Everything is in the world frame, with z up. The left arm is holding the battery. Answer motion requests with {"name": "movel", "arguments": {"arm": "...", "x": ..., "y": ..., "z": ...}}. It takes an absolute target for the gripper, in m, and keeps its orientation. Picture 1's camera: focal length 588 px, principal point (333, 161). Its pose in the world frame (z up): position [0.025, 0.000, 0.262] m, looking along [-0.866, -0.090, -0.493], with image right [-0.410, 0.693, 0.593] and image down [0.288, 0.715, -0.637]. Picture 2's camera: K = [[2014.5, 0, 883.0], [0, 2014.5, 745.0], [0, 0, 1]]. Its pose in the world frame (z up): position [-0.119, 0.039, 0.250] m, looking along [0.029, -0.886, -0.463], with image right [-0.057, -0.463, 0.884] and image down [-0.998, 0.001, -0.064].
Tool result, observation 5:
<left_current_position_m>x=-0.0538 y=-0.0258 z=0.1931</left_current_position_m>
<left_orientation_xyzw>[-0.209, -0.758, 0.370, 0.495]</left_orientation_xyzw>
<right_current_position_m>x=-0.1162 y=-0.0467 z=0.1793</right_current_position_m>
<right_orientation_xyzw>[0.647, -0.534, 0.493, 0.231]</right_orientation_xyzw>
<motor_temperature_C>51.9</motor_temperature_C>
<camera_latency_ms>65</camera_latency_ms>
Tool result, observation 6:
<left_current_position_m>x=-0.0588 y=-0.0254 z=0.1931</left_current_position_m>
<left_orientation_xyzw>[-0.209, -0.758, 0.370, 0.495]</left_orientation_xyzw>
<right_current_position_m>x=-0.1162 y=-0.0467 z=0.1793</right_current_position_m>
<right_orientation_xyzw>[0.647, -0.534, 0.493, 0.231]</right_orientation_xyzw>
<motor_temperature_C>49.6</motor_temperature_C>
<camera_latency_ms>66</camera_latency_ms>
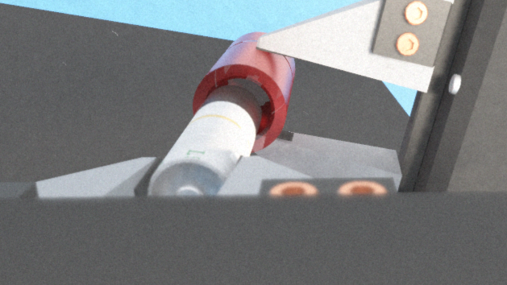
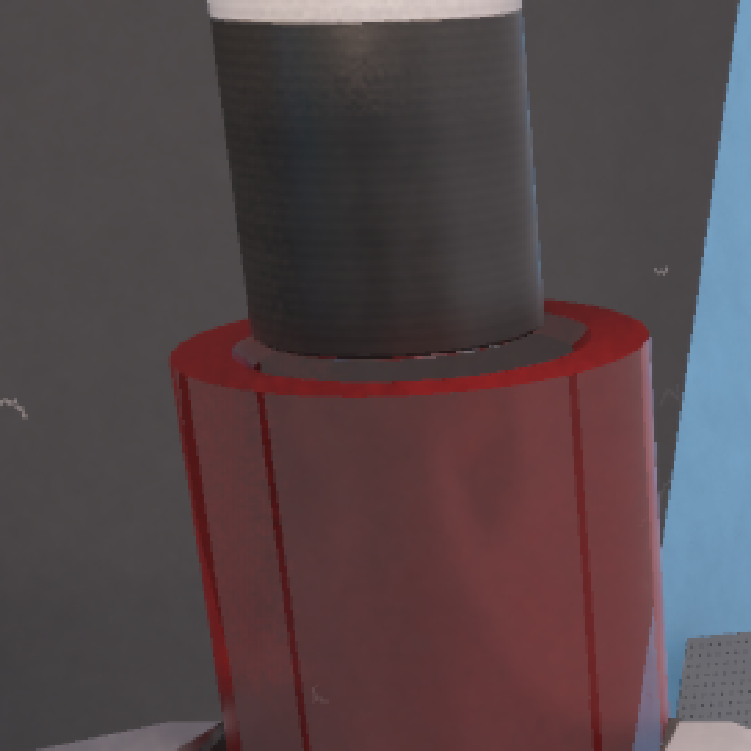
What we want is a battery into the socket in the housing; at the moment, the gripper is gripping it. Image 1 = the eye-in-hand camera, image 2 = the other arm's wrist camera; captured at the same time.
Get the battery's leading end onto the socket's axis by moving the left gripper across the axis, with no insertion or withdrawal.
{"name": "movel", "arguments": {"arm": "left", "x": -0.0595, "y": -0.0247, "z": 0.1946}}
